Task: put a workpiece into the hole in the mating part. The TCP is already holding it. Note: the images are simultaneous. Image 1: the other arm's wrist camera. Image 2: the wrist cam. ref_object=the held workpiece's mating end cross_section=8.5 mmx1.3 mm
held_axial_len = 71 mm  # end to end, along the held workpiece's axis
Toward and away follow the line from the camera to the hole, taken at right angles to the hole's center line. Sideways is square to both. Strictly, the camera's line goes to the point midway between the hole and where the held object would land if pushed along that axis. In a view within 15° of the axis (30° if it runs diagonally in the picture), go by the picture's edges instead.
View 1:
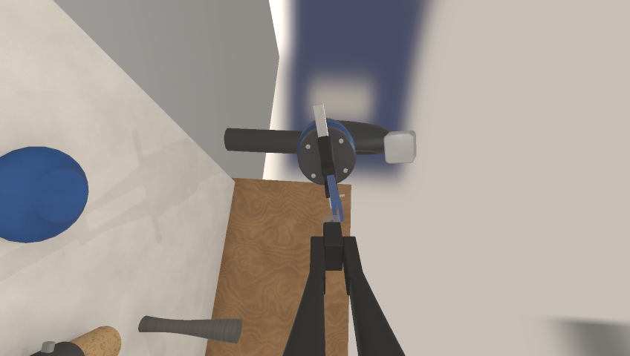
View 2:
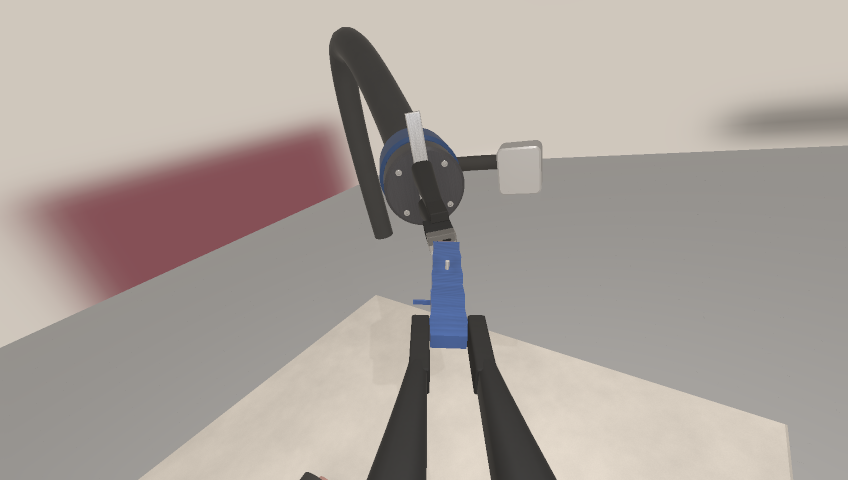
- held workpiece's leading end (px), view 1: [338, 215]
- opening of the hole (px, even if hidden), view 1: [330, 226]
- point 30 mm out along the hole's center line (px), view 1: [328, 198]
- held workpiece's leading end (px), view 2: [446, 241]
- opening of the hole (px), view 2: [442, 242]
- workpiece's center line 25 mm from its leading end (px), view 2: [446, 267]
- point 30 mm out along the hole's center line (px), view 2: [453, 270]
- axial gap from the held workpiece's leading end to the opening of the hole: 9.6 mm
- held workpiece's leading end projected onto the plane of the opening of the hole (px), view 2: [442, 234]
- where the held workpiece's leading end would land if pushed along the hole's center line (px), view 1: [339, 225]

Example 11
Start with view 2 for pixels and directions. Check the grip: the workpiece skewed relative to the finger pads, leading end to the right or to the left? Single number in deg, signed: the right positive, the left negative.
2.1

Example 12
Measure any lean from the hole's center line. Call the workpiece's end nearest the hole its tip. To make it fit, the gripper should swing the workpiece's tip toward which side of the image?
Left

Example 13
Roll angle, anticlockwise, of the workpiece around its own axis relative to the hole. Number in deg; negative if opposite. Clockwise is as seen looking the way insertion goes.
-9.8

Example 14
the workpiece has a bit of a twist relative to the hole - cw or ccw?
cw

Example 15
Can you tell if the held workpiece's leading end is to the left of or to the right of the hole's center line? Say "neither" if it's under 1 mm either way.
right

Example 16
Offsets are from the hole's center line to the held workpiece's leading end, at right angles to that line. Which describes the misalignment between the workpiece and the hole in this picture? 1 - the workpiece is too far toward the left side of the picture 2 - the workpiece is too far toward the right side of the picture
2

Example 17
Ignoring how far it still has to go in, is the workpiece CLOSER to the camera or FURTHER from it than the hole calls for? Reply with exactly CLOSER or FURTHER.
CLOSER

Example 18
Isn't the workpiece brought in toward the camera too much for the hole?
Yes

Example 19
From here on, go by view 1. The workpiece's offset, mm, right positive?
4.8 mm

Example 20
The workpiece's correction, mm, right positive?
-4.8 mm
